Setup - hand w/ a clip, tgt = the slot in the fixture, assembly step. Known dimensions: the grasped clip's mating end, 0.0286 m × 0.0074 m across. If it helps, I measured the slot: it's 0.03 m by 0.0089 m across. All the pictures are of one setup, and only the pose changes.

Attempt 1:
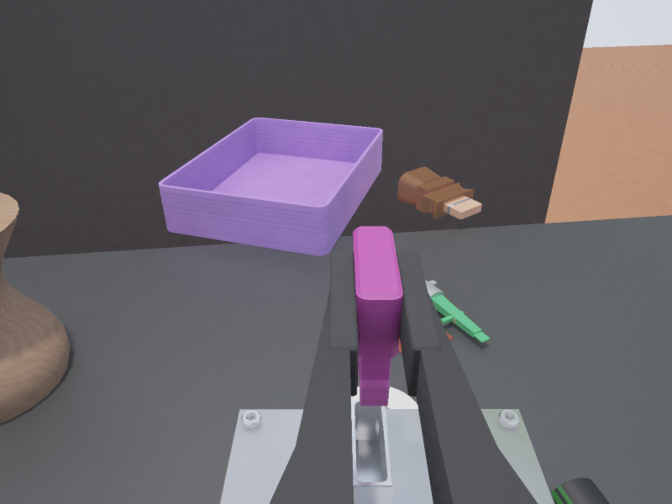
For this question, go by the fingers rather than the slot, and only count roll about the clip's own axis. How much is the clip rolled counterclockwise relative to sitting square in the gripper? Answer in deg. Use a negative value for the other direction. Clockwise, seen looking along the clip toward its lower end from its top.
0
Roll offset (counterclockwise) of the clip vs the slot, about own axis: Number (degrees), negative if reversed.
0
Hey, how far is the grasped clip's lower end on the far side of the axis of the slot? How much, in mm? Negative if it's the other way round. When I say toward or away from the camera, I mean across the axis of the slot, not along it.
-0.1
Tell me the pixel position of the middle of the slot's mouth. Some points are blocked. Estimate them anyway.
(369, 438)
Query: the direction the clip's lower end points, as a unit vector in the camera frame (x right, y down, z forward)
[0.01, 0.86, 0.52]

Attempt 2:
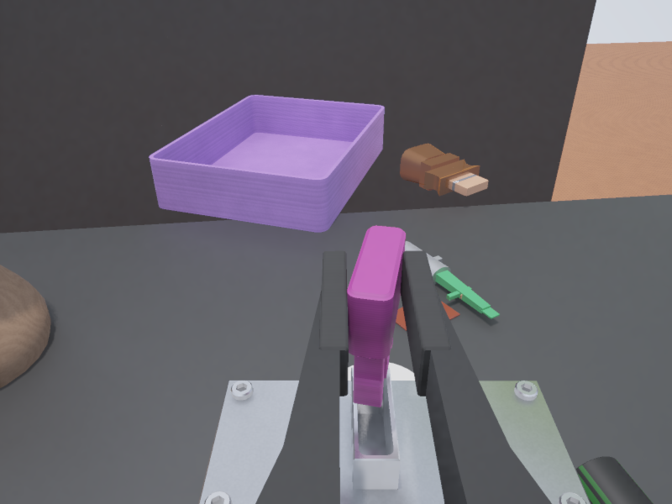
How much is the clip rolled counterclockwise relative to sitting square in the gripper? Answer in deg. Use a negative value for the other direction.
-12
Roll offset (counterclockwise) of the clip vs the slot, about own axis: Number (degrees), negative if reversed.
-12
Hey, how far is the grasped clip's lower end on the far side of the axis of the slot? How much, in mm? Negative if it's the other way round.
+7.5
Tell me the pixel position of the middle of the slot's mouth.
(373, 408)
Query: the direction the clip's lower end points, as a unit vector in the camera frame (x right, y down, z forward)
[0.01, 0.85, 0.52]

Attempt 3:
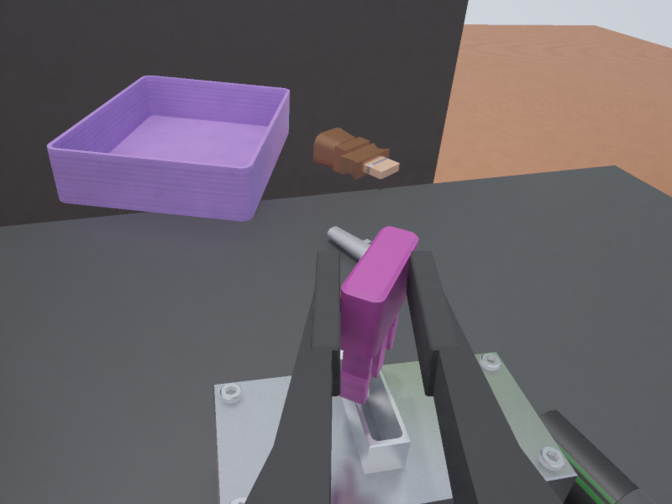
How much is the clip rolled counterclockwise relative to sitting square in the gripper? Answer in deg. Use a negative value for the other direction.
-22
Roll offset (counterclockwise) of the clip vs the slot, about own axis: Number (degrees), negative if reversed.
-36
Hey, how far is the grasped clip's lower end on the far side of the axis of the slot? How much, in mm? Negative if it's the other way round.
+0.7
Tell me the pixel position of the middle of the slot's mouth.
(373, 396)
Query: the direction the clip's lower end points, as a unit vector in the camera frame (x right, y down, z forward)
[-0.07, 0.83, 0.55]

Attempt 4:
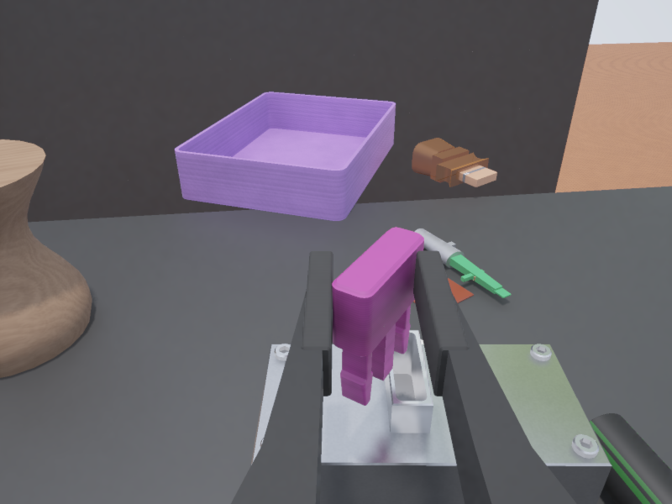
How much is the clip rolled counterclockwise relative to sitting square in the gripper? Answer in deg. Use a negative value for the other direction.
-31
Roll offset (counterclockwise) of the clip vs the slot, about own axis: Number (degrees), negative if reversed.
-31
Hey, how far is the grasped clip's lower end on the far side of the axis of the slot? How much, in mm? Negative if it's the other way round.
-13.8
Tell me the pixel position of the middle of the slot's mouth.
(406, 364)
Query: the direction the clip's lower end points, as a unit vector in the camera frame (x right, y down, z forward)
[0.01, 0.86, 0.52]

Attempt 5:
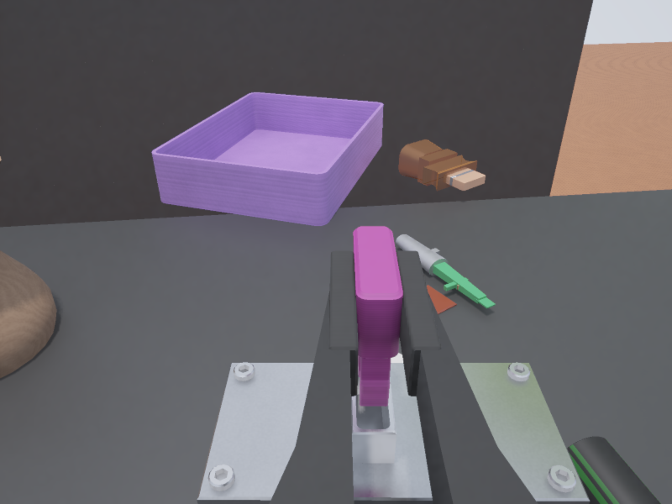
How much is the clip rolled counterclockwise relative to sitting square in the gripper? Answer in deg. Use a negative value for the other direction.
0
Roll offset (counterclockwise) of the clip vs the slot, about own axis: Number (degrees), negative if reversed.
0
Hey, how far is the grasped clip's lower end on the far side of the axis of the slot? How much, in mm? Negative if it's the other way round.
0.0
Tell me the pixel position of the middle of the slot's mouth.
(370, 386)
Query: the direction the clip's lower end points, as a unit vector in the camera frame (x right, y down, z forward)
[0.01, 0.86, 0.52]

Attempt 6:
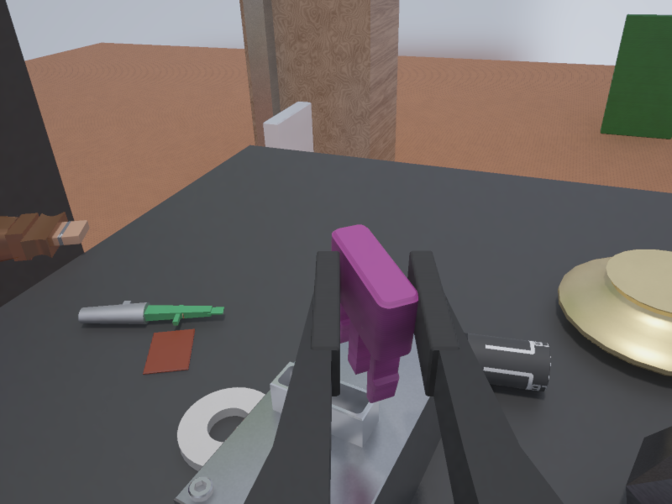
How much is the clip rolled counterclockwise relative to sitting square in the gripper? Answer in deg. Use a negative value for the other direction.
+22
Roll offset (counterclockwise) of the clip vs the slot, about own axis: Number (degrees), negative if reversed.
-40
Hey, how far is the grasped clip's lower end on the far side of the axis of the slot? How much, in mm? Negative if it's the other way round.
-7.5
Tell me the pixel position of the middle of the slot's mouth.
(323, 388)
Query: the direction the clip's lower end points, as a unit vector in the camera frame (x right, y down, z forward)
[-0.03, 0.81, 0.59]

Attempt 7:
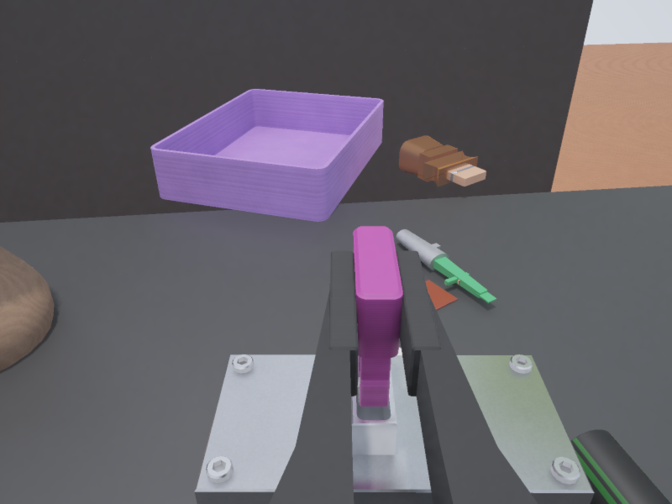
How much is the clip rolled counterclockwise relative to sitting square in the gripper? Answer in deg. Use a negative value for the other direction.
0
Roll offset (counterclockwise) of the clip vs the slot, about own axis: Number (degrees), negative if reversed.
0
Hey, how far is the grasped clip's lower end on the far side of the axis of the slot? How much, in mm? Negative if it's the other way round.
+0.3
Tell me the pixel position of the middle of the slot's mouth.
(371, 378)
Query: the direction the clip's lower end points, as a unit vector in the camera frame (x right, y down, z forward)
[0.01, 0.86, 0.52]

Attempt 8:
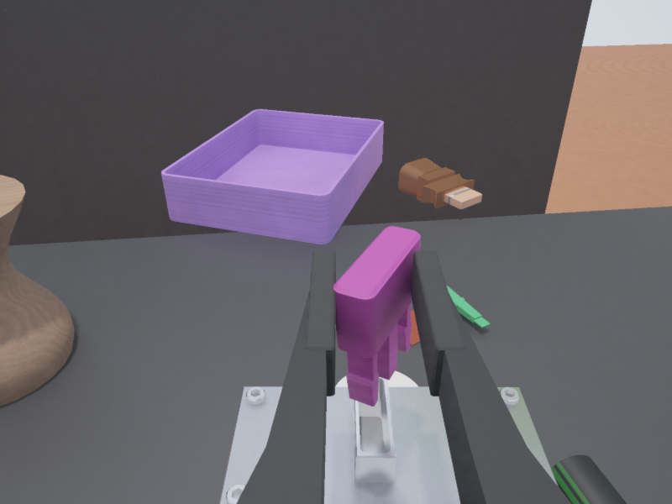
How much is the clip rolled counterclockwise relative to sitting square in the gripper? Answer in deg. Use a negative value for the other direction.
-28
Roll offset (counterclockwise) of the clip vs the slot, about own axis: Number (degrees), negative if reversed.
-28
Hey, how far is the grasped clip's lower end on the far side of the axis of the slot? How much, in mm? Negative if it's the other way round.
-6.2
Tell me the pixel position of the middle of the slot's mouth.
(373, 412)
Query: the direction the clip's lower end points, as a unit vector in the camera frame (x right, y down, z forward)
[0.05, 0.85, 0.52]
